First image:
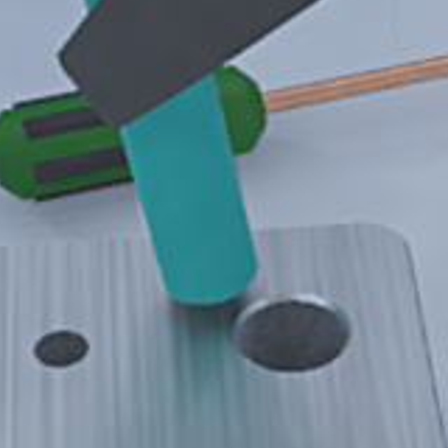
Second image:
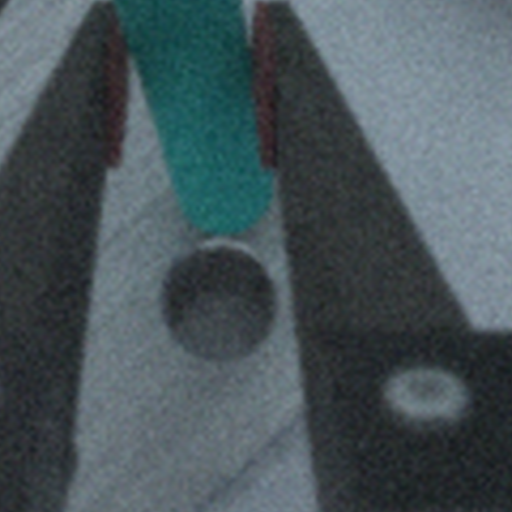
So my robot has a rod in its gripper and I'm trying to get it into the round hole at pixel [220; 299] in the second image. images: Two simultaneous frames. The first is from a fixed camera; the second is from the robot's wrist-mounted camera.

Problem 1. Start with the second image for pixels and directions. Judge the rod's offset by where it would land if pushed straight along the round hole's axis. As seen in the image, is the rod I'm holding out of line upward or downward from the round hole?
upward
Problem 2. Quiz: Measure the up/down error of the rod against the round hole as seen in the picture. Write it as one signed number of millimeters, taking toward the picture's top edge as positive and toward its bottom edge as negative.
+14 mm
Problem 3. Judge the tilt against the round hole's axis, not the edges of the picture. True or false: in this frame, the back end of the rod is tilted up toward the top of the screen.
True
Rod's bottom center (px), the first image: [210, 271]
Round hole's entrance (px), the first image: [292, 332]
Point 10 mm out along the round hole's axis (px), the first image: [290, 274]
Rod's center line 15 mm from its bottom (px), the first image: [188, 185]
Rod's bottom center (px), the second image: [225, 187]
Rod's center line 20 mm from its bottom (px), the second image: [208, 122]
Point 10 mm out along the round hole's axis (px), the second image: [220, 282]
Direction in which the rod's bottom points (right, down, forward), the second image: [0.12, 0.53, 0.84]
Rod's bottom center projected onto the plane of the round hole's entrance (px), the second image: [225, 194]
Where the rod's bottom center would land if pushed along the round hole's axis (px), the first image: [211, 290]
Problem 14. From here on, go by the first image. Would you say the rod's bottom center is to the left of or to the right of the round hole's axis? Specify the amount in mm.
Left, 10 mm
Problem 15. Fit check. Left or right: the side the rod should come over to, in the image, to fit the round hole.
Right
